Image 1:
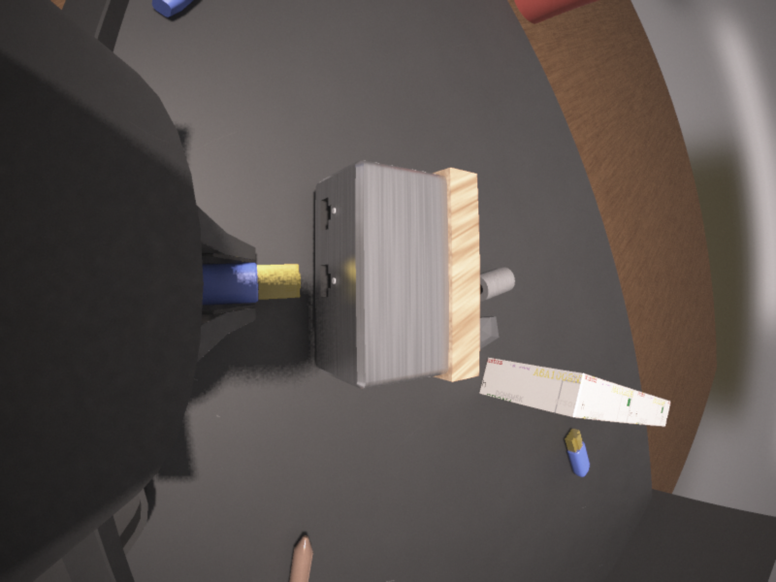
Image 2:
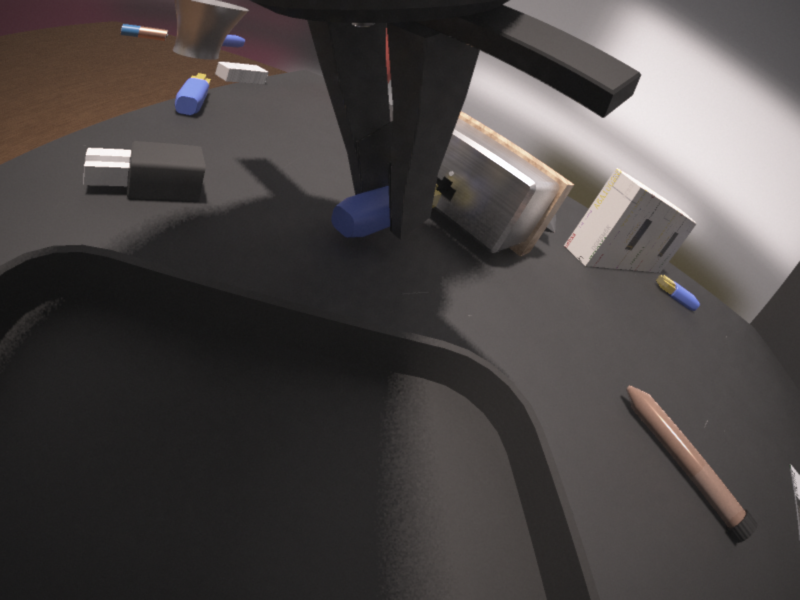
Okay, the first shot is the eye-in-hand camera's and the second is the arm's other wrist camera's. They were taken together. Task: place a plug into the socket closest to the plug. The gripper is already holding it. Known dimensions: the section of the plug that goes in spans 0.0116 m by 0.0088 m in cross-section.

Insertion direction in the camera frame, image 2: [0.59, -0.23, 0.77]

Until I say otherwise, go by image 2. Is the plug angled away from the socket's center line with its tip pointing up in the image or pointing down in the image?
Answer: Up

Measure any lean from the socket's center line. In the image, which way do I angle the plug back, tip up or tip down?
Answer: Tip down
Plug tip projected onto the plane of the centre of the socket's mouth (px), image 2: (441, 191)
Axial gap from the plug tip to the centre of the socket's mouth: 10 mm
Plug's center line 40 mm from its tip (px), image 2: (362, 214)
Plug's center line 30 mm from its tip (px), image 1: (213, 284)

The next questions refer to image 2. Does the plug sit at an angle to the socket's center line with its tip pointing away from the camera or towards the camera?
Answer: Towards

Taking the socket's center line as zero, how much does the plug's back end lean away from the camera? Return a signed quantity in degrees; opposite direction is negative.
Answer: 3.9

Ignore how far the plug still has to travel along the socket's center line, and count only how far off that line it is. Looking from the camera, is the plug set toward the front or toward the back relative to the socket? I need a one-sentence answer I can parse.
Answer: It is set toward the back.

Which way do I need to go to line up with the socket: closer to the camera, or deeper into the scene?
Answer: Closer to the camera.
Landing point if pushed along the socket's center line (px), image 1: (322, 280)
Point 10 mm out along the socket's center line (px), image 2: (430, 190)
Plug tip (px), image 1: (297, 280)
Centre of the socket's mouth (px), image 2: (442, 189)
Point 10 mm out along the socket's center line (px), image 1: (298, 281)
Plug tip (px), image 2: (429, 192)
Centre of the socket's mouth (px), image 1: (324, 280)

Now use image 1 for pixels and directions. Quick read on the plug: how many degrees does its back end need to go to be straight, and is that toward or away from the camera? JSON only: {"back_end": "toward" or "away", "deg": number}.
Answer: {"back_end": "toward", "deg": 9.4}

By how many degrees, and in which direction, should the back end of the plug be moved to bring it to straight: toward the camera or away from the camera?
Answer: 9.4°, toward the camera
